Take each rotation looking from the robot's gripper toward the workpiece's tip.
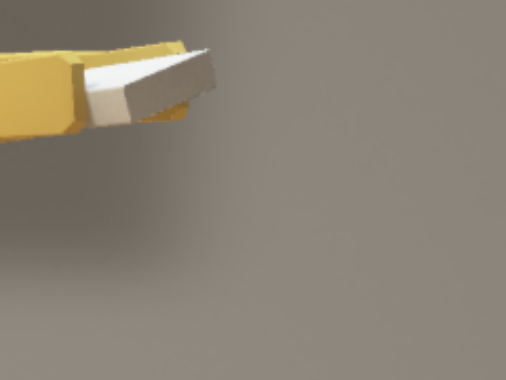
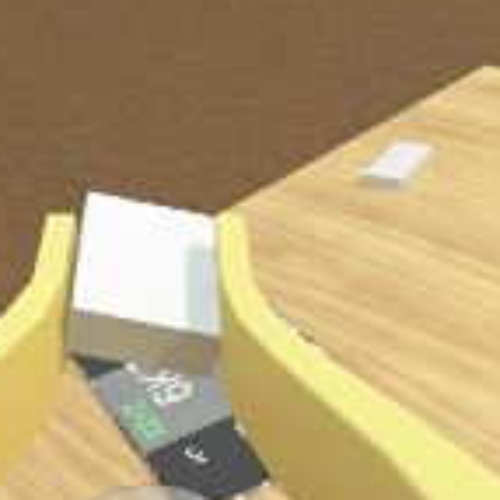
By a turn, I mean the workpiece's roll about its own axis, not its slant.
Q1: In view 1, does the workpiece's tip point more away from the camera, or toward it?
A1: Toward
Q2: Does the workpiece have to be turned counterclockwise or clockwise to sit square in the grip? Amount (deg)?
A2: Counterclockwise, 13 degrees
